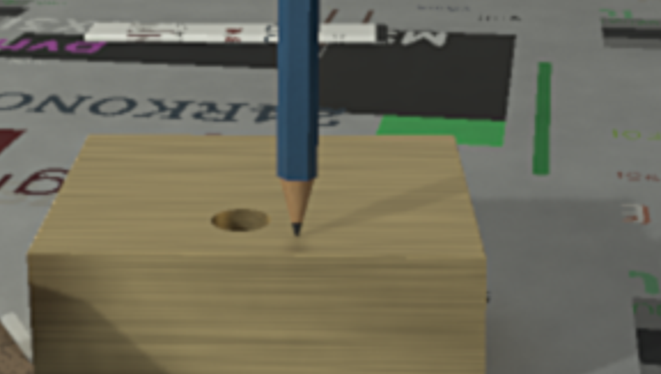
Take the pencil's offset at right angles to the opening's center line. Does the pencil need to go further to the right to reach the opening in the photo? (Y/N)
N

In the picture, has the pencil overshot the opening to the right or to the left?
It has overshot to the right.

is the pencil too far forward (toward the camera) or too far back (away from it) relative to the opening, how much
too far forward, 9.7 mm

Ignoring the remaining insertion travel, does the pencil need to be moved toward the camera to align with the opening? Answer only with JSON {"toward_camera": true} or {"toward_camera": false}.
{"toward_camera": false}

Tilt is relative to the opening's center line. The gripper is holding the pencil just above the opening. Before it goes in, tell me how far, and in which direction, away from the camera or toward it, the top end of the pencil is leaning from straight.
7 degrees, away from the camera

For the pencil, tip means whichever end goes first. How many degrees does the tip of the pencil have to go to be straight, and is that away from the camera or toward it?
7°, away from the camera

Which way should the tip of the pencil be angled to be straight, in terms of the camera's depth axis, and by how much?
Away from the camera, 7°
